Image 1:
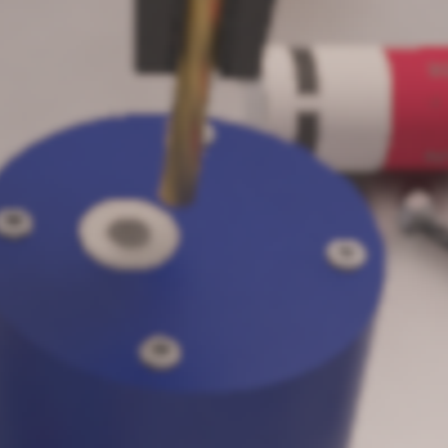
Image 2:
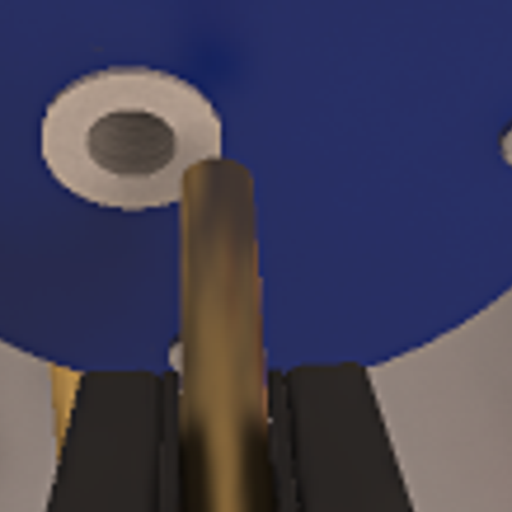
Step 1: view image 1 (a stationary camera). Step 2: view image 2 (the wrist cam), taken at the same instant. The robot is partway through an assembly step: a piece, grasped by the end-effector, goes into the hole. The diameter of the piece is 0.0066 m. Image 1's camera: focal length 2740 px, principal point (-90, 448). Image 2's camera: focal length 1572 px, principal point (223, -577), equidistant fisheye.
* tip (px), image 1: (177, 198)
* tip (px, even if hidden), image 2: (216, 180)
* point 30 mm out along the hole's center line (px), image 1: (144, 103)
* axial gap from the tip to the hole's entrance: 7 mm
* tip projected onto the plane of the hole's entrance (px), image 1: (173, 229)
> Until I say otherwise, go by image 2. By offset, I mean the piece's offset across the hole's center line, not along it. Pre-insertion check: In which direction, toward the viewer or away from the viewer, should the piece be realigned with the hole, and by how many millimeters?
Away from the viewer, 2 mm
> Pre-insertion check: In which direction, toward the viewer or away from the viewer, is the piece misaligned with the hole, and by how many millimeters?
Toward the viewer, 2 mm
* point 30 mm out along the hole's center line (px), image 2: (122, 371)
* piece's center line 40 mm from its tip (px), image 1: (201, 19)
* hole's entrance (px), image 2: (131, 143)
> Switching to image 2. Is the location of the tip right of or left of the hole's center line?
right
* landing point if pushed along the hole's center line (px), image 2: (215, 129)
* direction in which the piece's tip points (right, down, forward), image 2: [-0.02, -0.24, 0.97]
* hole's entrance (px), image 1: (129, 232)
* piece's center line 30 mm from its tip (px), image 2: (225, 425)
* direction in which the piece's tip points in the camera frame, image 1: [-0.03, 0.69, 0.72]
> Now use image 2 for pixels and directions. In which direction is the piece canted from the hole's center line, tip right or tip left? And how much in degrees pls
0°
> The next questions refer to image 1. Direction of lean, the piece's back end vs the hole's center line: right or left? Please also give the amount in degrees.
0°
